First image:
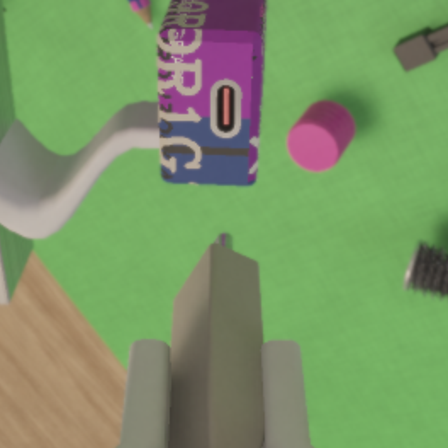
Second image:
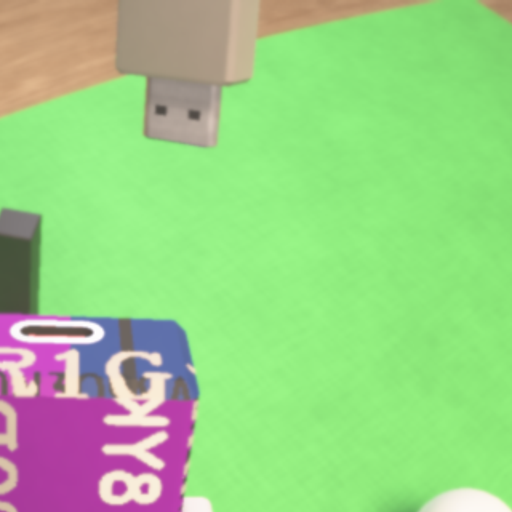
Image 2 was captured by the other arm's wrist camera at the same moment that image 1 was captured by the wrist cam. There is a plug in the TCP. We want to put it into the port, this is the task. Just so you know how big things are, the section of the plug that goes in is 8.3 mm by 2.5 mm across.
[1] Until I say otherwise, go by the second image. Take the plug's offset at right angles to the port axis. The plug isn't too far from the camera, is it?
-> Yes, it is.

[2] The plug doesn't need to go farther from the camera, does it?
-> No, it doesn't.

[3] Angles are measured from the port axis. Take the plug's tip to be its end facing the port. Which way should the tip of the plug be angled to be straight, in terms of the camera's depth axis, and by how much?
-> Away from the camera, 4°

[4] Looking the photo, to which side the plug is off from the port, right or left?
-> Right

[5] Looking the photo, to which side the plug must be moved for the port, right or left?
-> Left
